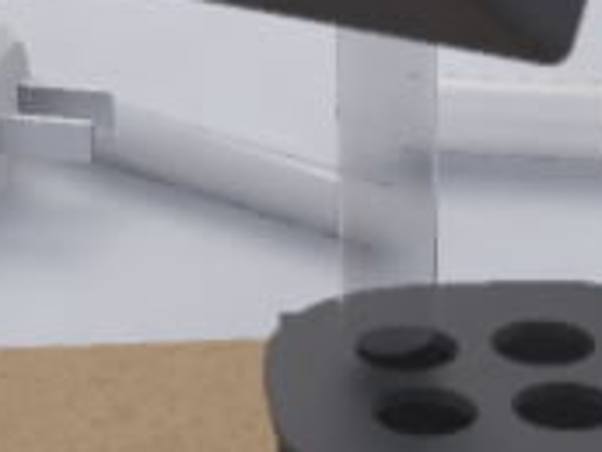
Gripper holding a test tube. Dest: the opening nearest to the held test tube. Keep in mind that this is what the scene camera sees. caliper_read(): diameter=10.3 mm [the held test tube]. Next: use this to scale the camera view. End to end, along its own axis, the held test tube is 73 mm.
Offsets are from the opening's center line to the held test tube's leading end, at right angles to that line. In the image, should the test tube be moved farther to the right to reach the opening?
Yes
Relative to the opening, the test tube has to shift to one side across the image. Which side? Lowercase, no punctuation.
right
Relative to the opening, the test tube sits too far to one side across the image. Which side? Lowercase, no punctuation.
left
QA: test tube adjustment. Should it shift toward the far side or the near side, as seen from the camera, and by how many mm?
Far side, 2.1 mm
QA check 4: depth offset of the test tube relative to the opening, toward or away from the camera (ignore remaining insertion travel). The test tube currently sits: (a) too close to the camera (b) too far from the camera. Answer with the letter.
a
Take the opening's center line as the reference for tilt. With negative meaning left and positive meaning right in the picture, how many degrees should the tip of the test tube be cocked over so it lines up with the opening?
-1.7°
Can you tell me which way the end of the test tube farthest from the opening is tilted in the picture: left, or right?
Left
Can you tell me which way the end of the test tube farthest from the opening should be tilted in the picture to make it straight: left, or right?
Right
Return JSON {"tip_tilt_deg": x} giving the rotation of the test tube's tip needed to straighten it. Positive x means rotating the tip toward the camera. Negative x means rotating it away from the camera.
{"tip_tilt_deg": 9.1}
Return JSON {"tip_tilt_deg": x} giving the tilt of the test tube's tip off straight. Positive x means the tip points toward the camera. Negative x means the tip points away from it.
{"tip_tilt_deg": -9.1}
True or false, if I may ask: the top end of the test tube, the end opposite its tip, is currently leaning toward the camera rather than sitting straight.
True
